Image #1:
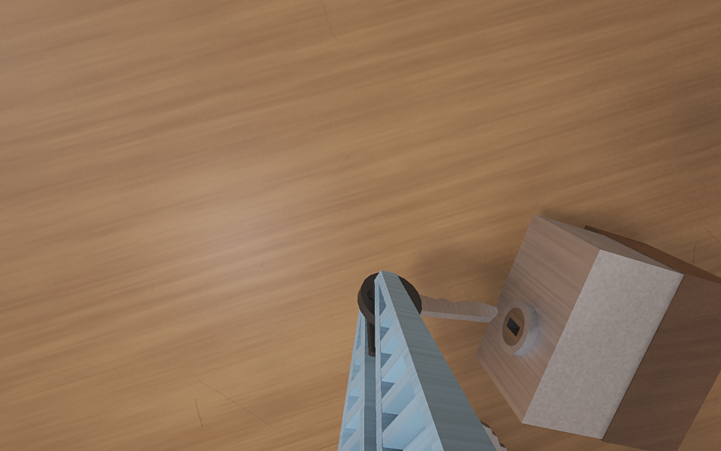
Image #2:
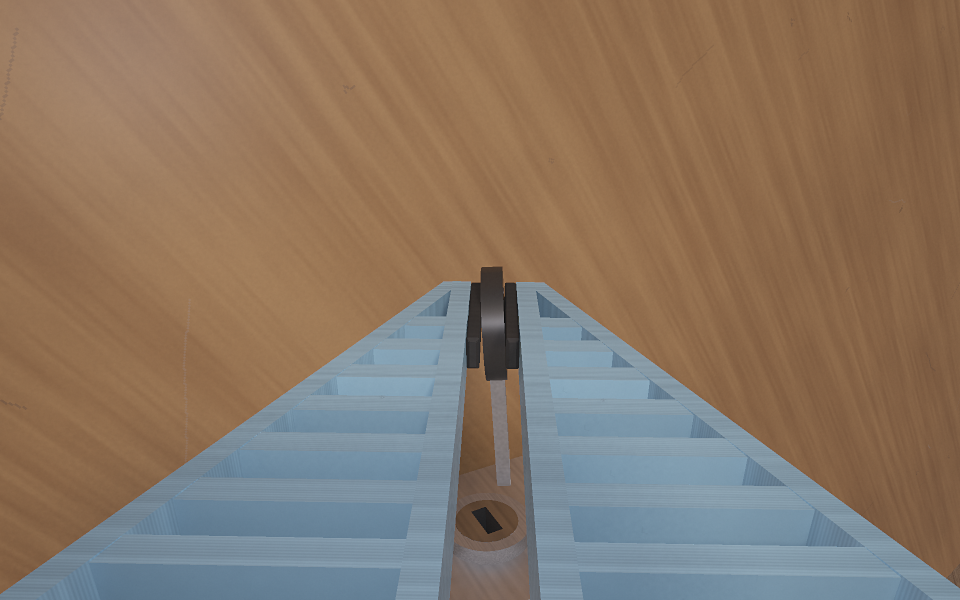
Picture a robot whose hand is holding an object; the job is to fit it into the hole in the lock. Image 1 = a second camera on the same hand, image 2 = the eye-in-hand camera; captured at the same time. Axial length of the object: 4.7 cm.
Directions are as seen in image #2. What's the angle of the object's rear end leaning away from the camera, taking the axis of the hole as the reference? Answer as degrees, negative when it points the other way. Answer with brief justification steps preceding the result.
If it were straight, the object would be seen about 54° from end-on
It's seen about 46° from end-on
Its rear end leans 54 - 46 = 8° towards the camera, so its tip points away from the camera
Answer: -8
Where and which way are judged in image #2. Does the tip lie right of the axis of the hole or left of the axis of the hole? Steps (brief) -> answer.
Tip at [504, 482], hole at [486, 520]
Gap along the axis ≈ 8.5 mm
Pushed straight in, it lands at [504, 516]
Its miss has a component of 17.7 px right
Scale that way ≈ 4.88 px/mm
Offset = 17.7 / 4.88 = 3.6 mm
Answer: Right
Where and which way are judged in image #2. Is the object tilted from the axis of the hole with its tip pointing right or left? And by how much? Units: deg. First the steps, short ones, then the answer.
Tip at [504, 482]
30 mm back along its center line: [496, 357]
If it were straight, that would be at [503, 346]
The difference has a component of 7.5 px left
At about 5.48 px/mm, that's 7.5 / 5.48 = 1.4 mm
Its rear end leans asin(1.4 / 30) = 3° that way, so its tip points right
Answer: 3° right
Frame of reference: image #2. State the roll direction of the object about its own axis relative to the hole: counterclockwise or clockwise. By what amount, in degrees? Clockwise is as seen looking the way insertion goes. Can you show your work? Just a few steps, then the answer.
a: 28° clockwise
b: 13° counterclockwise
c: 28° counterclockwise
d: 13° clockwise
Across its tip, its midline runs from [497, 482] to [510, 481]
Matched to the hole, that would run from [498, 484] to [510, 479]
So it's rolled about 28° clockwise
Answer: a
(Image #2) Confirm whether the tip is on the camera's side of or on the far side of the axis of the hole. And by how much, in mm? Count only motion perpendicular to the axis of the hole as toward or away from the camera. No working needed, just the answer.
1.1 mm to the far side
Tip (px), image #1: [495, 312]
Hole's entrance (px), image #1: [513, 326]
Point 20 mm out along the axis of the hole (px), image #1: [459, 313]
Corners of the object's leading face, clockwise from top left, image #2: [497, 478], [510, 478], [510, 485], [497, 486]
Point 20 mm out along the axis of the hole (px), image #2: [485, 436]
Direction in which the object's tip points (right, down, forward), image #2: [0.06, 0.88, 0.48]
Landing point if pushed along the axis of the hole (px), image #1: [518, 317]
